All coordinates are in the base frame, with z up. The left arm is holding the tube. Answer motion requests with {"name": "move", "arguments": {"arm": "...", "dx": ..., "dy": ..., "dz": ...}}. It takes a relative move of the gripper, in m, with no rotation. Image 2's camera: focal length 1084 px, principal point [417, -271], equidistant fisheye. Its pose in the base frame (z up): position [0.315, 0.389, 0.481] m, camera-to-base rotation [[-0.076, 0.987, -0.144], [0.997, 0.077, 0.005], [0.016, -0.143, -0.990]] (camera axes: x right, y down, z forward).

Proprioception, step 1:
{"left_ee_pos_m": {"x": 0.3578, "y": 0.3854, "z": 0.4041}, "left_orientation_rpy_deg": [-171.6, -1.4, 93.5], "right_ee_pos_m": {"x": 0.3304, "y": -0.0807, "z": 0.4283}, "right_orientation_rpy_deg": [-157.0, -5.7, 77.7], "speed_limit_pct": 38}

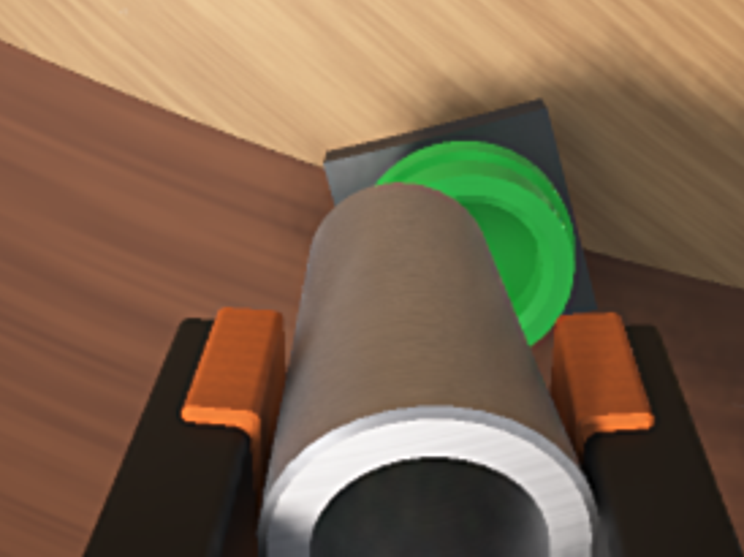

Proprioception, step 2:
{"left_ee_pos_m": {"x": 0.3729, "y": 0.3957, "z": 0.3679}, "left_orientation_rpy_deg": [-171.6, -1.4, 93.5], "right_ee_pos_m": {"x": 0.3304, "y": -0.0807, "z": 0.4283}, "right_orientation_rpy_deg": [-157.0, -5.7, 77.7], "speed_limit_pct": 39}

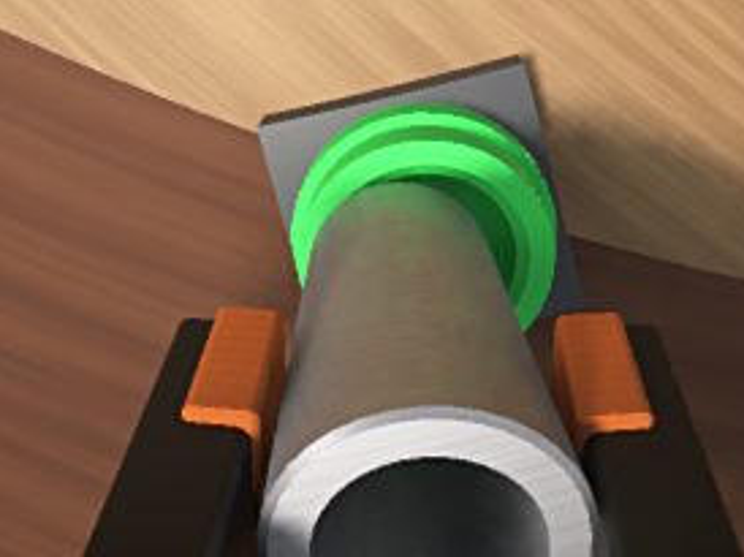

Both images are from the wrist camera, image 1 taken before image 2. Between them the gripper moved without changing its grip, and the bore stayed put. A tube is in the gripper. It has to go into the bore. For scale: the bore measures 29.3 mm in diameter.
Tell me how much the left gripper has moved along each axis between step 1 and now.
{"x": 0.0151, "y": 0.0103, "z": -0.0362}
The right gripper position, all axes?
{"x": 0.3304, "y": -0.0807, "z": 0.4283}
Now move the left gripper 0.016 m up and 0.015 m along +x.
{"name": "move", "arguments": {"arm": "left", "dx": 0.0150, "dy": 0.0000, "dz": 0.0160}}
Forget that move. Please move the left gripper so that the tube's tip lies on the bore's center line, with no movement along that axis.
{"name": "move", "arguments": {"arm": "left", "dx": -0.0006, "dy": 0.0044, "dz": 0.0000}}
